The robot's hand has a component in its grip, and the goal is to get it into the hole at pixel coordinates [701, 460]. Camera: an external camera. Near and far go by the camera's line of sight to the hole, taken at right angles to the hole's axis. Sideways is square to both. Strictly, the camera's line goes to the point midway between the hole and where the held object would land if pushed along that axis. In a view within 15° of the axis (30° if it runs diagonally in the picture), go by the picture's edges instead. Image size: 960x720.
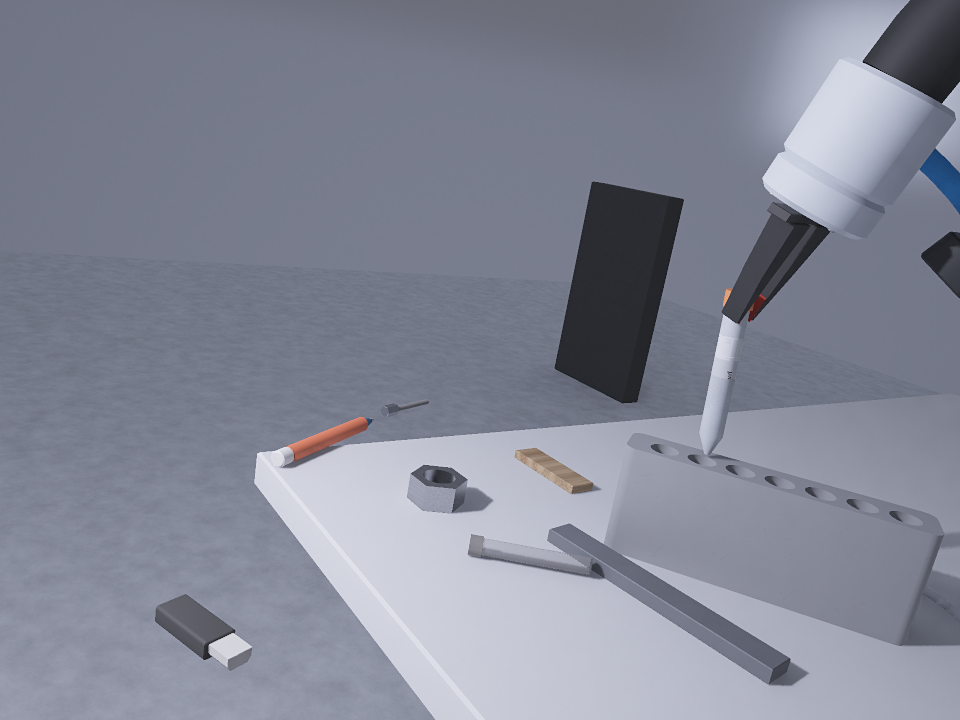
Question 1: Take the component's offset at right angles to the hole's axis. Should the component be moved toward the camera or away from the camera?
toward the camera

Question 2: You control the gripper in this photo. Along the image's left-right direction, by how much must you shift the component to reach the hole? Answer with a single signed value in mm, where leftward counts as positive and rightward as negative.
+2.2 mm

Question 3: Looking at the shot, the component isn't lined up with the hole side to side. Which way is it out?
Right

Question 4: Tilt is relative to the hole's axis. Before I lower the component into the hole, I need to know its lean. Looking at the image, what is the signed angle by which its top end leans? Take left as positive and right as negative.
2.6°

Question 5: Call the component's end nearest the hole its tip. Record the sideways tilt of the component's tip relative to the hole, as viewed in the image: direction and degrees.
Right, 2.6°

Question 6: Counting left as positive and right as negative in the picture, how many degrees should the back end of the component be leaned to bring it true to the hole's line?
-2.6°
